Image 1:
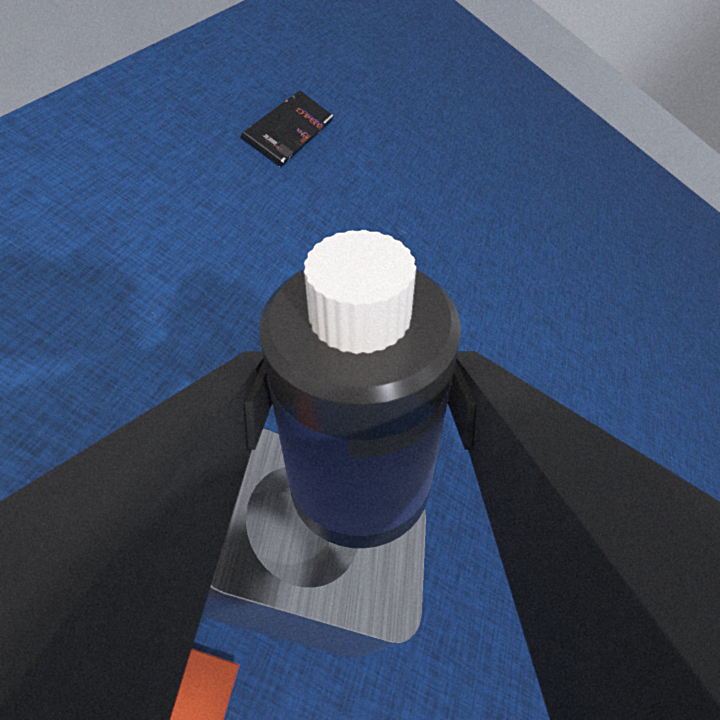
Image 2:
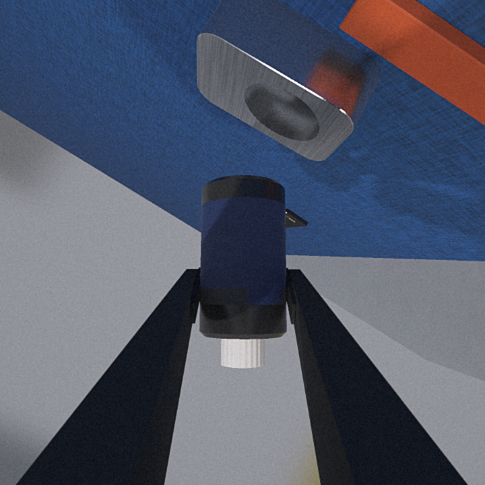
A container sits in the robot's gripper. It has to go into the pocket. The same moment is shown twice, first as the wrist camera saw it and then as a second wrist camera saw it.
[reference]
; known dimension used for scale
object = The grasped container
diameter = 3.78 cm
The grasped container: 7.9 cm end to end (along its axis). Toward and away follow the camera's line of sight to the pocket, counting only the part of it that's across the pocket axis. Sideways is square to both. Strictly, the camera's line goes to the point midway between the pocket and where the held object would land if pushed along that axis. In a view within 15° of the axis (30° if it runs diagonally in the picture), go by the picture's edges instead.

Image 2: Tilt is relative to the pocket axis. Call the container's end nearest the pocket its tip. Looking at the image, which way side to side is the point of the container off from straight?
Left
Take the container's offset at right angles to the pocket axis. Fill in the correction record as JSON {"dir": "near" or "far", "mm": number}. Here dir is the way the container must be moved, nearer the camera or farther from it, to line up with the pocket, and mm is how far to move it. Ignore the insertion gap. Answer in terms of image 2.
{"dir": "far", "mm": 4.5}
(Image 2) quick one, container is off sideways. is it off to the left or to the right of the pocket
to the right
